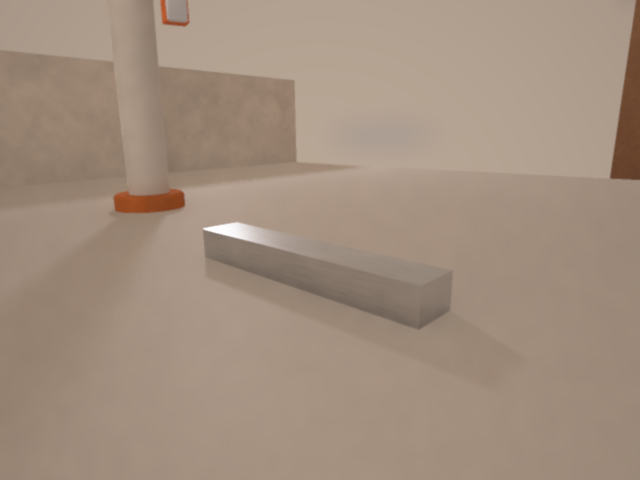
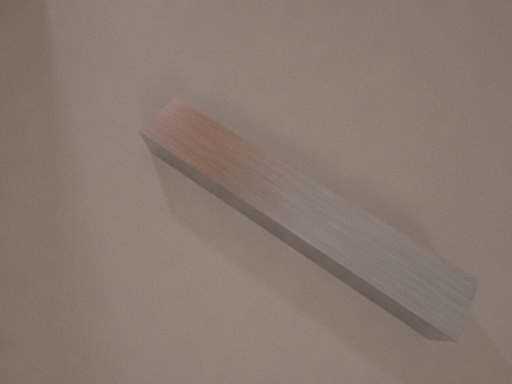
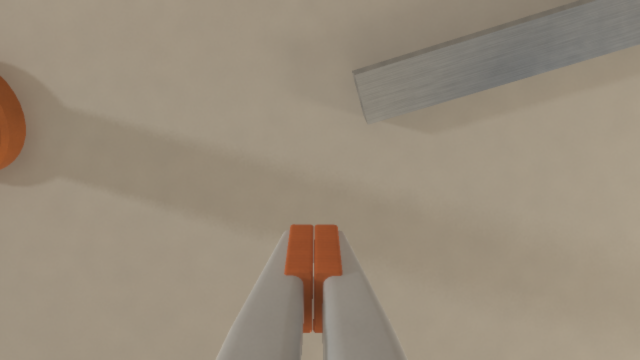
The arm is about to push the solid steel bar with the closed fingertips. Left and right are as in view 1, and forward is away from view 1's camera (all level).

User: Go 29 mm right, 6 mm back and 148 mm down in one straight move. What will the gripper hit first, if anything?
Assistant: Nothing
